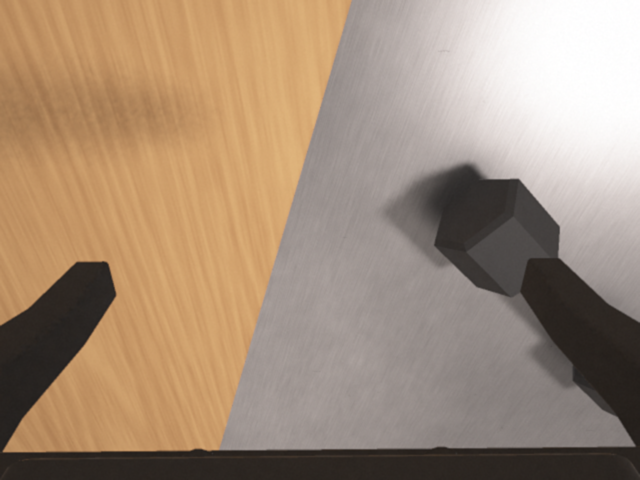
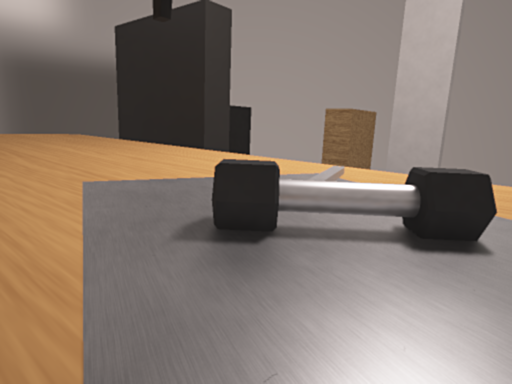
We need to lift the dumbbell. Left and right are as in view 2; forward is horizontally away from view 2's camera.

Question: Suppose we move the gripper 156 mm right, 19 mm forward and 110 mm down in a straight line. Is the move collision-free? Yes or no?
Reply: Yes
